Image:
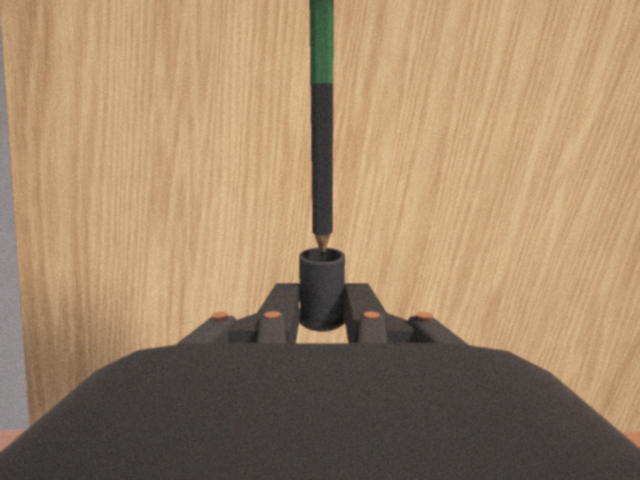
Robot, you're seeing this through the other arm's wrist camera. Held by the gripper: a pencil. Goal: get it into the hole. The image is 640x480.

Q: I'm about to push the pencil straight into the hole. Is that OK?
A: Yes. It's lined up and straight, so guide it straight in.
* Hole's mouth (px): (322, 254)
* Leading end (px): (322, 256)
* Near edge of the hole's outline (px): (322, 262)
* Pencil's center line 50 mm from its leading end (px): (322, 122)
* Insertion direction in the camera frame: [0.00, 0.95, 0.32]
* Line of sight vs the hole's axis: 69°
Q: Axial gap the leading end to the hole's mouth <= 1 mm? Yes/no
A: Yes
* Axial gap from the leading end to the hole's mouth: 0.2 mm
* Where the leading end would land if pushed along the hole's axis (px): (322, 256)
